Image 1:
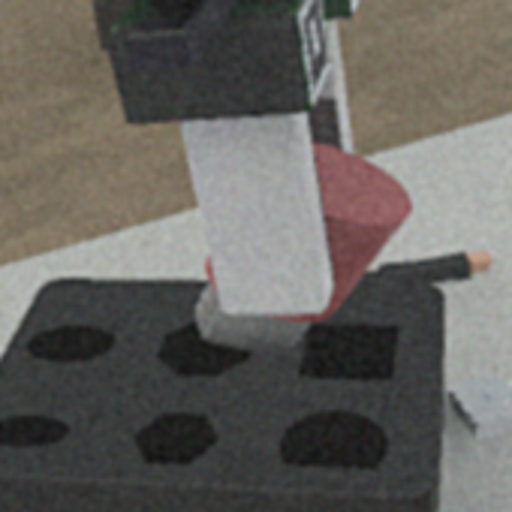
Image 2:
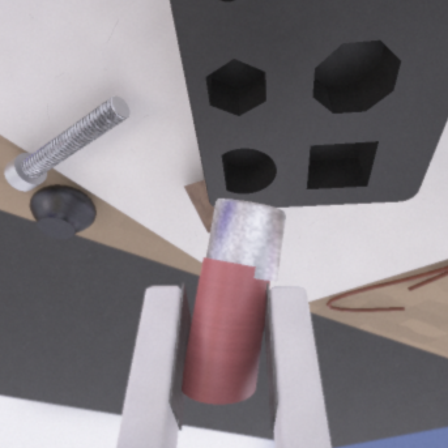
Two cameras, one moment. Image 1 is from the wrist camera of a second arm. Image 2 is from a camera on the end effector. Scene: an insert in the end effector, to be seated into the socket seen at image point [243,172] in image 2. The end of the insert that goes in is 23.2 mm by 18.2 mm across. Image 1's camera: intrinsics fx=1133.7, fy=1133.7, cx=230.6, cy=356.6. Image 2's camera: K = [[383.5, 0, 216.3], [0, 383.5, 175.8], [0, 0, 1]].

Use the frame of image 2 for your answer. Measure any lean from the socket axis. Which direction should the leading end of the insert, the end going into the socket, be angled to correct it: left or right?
left
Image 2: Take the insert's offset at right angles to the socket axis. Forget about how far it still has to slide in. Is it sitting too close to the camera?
Yes
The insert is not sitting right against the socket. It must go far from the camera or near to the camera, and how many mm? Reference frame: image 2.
Far from the camera, by 19.0 mm.
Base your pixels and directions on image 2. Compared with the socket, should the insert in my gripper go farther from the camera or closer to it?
It should go farther from the camera.
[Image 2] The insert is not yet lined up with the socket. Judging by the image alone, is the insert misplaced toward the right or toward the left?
Toward the right
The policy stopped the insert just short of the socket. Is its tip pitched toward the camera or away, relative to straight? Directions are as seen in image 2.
Its tip is pitched toward the camera.
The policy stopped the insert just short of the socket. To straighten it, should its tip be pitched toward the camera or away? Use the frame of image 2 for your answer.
Its tip should be pitched away from the camera.
